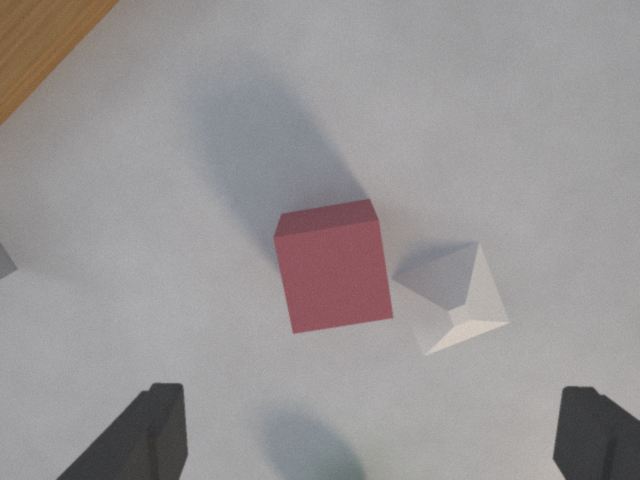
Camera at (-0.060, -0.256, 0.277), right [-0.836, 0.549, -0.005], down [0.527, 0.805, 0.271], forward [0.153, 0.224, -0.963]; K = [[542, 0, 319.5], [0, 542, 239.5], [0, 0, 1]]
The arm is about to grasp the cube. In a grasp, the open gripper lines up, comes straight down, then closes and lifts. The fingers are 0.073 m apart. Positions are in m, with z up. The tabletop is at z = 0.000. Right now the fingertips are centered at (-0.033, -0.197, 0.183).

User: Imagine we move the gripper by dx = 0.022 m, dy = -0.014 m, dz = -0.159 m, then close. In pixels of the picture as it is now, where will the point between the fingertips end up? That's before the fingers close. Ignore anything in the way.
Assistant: (289, 225)

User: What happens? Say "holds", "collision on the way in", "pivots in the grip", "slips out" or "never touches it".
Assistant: collision on the way in
